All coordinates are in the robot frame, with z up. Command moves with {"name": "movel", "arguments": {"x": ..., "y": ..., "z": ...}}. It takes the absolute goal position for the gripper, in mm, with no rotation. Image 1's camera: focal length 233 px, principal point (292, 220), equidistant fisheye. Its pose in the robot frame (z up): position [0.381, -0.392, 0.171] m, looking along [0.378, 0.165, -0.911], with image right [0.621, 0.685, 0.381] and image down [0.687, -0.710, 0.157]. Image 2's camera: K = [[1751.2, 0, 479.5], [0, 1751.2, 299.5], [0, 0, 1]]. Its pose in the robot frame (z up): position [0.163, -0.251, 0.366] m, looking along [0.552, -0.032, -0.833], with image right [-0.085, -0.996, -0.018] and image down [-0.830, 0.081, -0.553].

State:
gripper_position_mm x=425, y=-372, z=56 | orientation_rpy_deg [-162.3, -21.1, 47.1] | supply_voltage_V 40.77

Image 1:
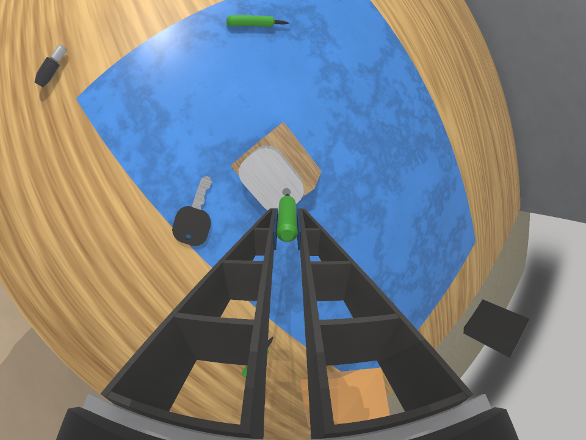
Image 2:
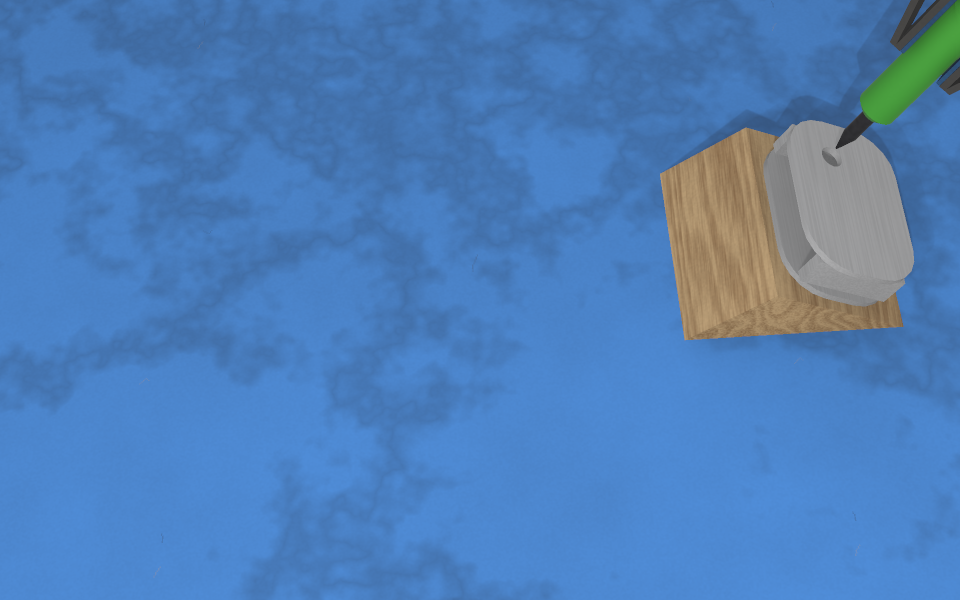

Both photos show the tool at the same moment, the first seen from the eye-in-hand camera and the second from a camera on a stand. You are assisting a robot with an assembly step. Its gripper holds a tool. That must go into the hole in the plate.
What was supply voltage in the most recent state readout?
40.77 V
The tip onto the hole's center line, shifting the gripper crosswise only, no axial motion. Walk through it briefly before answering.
Now at x=425, y=-372, z=56
Move by x=-1, y=0, z=0
x: 425 - 1 = 424
y: -372 + 0 = -372
z: 56 + 0 = 56
Answer: {"name": "movel", "arguments": {"x": 424, "y": -372, "z": 56}}
